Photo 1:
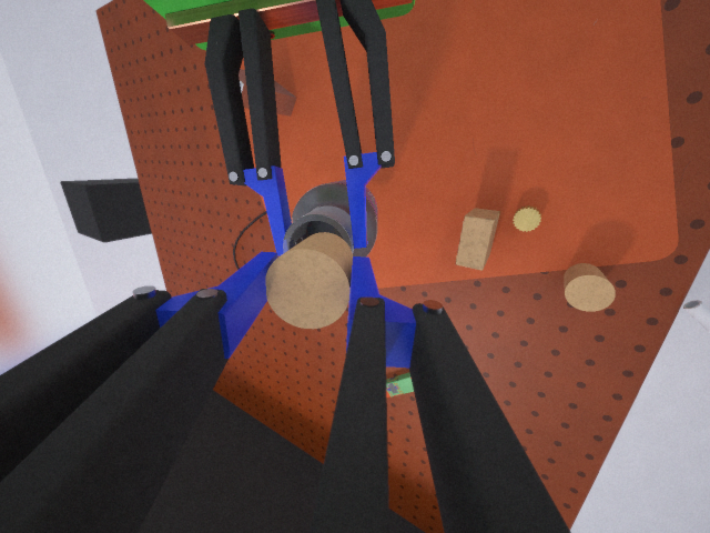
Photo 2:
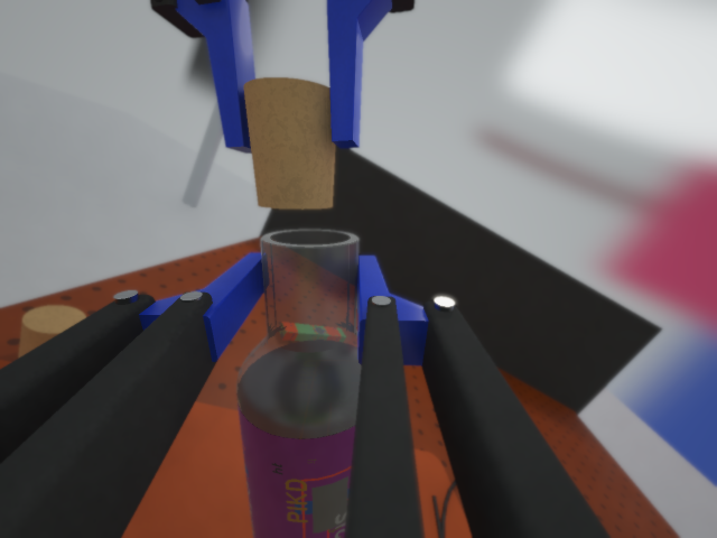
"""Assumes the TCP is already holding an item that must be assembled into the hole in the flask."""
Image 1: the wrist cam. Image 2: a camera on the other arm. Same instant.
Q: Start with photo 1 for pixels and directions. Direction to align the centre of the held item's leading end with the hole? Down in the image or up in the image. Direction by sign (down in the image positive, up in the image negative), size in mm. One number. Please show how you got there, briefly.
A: Leading end at (325, 260), hole at (317, 249)
Gap along the axis ≈ 10.4 mm
Pushed straight in, it lands at (329, 254)
Its miss has a component of 4.1 px down in the image
Scale that way ≈ 1.98 px/mm
Offset = 4.1 / 1.98 = 2.1 mm
Answer: -2.1
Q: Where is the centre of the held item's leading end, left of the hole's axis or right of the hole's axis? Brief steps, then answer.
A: Leading end at (325, 260), hole at (317, 249)
Gap along the axis ≈ 10.4 mm
Pushed straight in, it lands at (329, 254)
Its miss has a component of 11.6 px right
Scale that way ≈ 2.02 px/mm
Offset = 11.6 / 2.02 = 5.7 mm
Answer: right
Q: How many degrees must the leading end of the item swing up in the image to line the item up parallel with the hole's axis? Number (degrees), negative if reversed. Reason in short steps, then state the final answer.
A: Leading end at (325, 260)
30 mm back along its center line: (310, 285)
If it were straight, that would be at (310, 285)
The difference has a component of 0.1 px down in the image
At about 2.63 px/mm, that's 0.1 / 2.63 = 0.0 mm
Its rear end leans asin(0.0 / 30) = 0° that way
Answer: 0
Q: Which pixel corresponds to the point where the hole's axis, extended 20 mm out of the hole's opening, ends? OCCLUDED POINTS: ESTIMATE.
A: (307, 261)
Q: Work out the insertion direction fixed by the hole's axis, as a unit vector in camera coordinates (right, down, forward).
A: [0.07, -0.31, 0.95]
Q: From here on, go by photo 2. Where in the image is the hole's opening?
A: (311, 236)
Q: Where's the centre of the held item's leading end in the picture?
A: (296, 205)
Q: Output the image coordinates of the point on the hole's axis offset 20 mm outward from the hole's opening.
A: (309, 177)
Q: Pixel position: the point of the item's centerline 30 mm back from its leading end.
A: (293, 111)
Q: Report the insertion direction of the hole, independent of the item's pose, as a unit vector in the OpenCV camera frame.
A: [-0.03, 0.96, 0.29]
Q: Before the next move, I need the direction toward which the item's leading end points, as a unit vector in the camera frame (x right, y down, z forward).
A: [-0.03, 0.96, 0.29]
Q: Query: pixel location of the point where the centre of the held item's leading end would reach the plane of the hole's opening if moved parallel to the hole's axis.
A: (297, 234)
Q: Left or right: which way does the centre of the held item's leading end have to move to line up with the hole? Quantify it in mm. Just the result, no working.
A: right, 4.9 mm
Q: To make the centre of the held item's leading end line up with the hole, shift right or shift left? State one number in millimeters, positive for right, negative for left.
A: 4.9
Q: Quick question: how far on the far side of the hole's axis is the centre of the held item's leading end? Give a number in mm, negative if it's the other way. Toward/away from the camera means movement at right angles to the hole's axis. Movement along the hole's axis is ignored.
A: 3.7
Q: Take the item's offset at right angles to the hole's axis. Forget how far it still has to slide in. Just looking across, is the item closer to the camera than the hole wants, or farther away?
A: farther away
